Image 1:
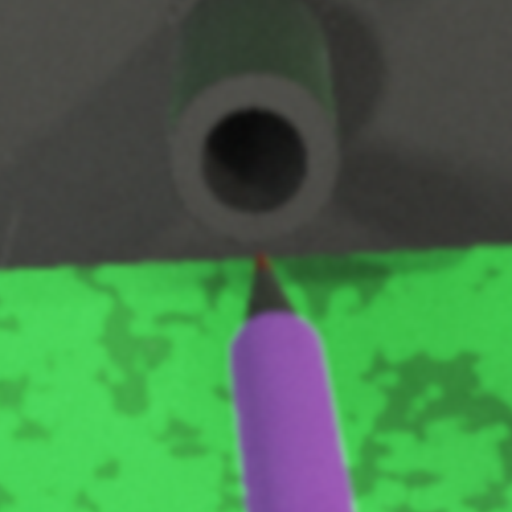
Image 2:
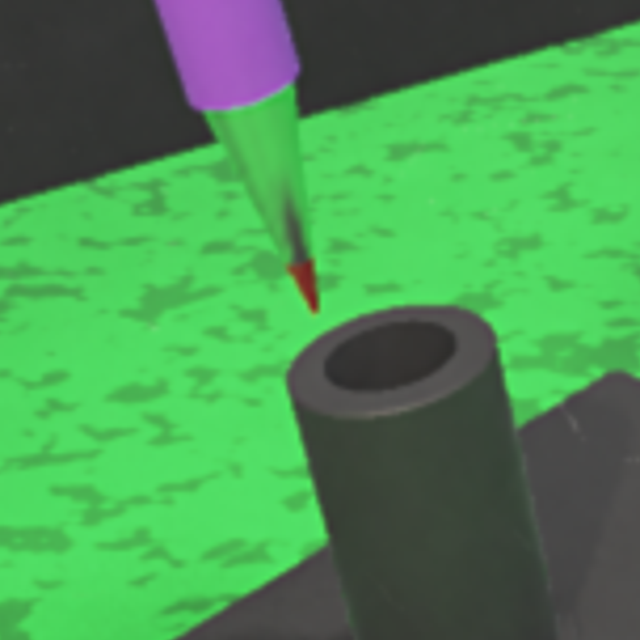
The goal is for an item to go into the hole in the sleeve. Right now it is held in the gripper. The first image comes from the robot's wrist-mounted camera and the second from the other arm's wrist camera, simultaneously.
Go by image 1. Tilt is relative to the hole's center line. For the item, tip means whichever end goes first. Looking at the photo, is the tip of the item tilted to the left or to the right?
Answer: To the left.

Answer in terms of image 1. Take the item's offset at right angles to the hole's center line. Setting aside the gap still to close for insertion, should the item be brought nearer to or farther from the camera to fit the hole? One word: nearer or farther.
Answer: nearer

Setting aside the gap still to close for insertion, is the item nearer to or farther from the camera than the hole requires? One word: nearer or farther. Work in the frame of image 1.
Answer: farther
